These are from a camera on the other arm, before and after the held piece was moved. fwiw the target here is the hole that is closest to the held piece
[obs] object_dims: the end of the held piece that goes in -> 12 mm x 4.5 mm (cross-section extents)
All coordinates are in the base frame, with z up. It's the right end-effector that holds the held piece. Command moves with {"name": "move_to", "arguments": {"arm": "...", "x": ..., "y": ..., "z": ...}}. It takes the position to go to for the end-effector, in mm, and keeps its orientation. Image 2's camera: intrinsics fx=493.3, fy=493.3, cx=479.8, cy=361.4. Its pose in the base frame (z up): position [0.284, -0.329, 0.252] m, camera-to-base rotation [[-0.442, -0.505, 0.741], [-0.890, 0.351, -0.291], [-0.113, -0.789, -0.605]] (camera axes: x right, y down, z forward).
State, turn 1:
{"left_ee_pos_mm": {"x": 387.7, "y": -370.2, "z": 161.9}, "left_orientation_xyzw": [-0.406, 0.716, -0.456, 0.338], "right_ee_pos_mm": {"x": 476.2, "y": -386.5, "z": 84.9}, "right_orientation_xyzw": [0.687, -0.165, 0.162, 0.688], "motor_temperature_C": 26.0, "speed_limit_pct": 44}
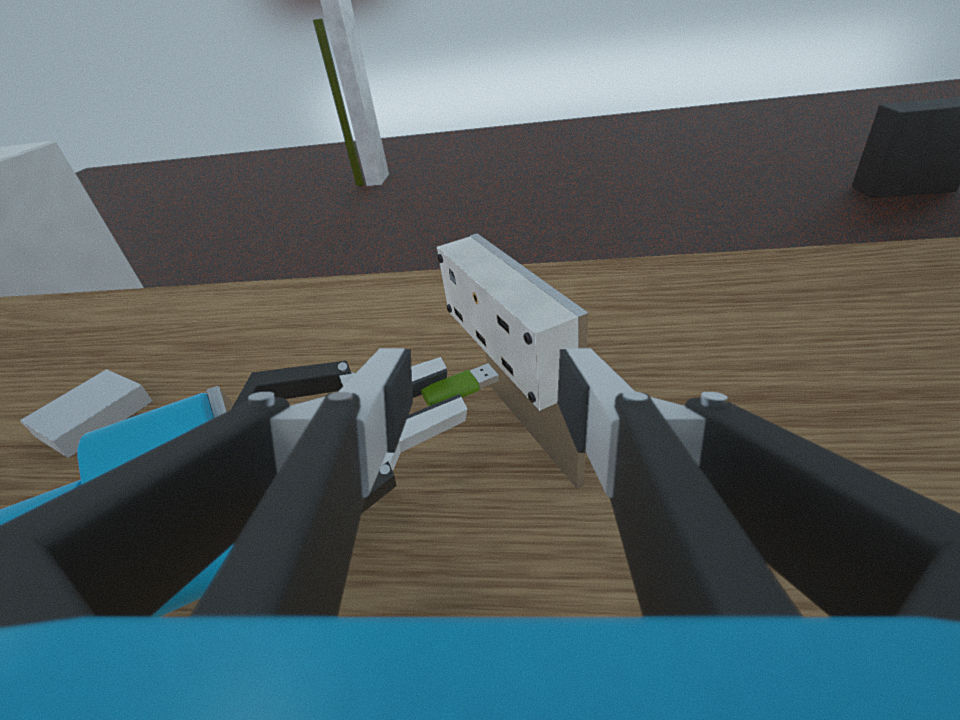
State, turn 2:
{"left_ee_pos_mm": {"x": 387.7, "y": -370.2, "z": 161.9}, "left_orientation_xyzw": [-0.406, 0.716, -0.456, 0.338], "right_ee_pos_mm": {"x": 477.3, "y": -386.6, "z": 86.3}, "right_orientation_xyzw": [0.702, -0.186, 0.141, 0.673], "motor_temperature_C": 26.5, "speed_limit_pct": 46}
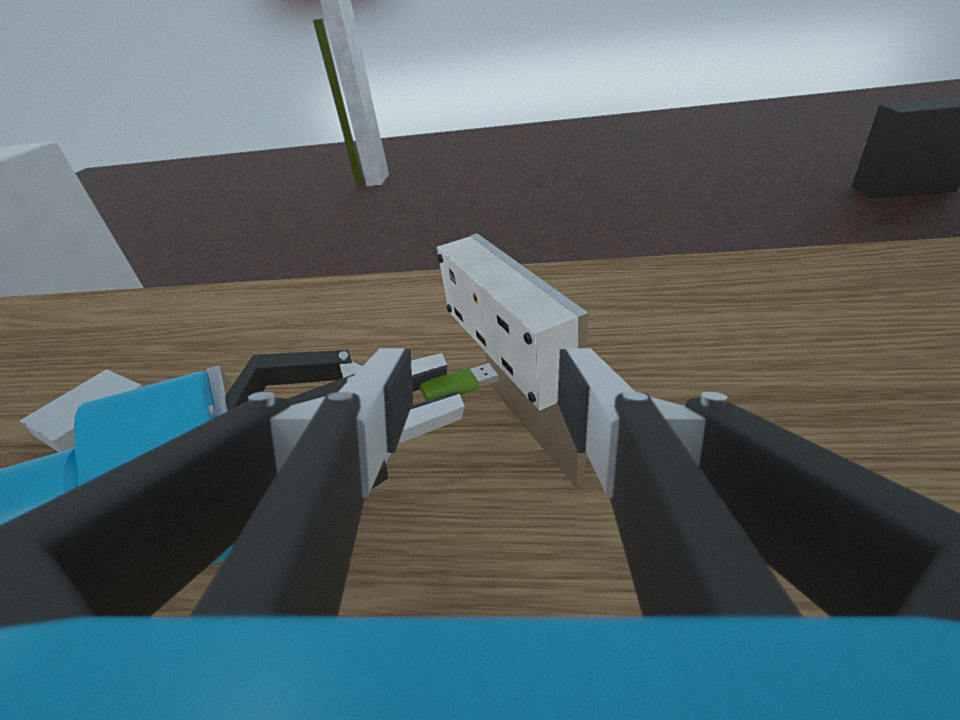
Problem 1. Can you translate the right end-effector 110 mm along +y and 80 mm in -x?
{"name": "move_to", "arguments": {"arm": "right", "x": 397.3, "y": -276.6, "z": 86.3}}
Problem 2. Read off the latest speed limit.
46%
